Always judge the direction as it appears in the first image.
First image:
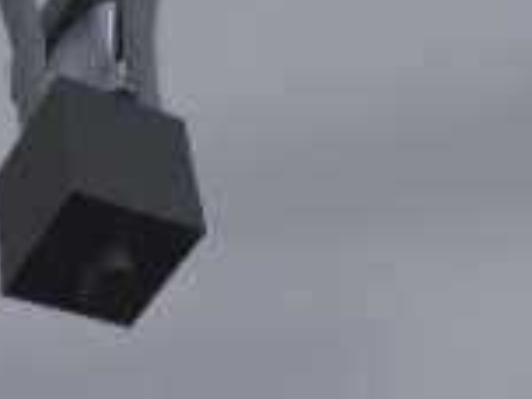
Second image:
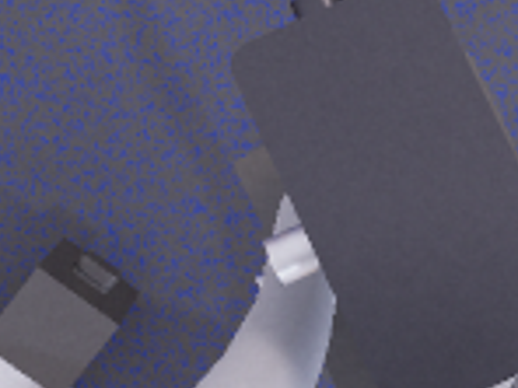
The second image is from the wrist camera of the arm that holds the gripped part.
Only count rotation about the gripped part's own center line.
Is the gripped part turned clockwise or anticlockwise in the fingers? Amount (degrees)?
clockwise, 28°
